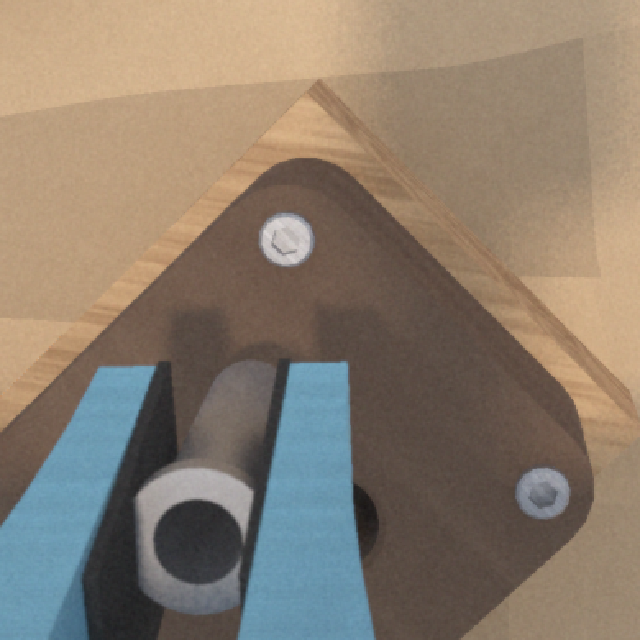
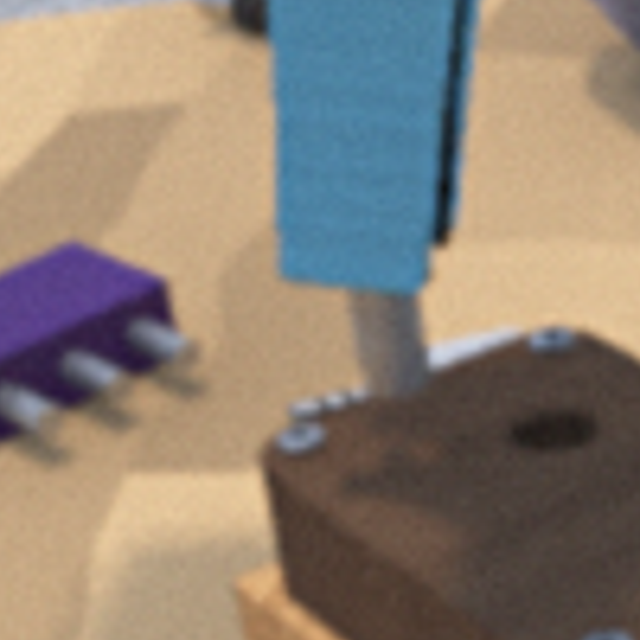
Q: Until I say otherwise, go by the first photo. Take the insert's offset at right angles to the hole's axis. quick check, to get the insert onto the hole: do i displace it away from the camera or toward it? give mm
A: away from the camera, 12.6 mm
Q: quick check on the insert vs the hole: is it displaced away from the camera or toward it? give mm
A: toward the camera, 12.6 mm
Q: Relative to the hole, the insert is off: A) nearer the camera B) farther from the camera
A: A
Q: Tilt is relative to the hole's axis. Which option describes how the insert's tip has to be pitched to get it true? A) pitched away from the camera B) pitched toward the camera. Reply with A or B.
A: B
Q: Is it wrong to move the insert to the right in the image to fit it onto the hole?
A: No
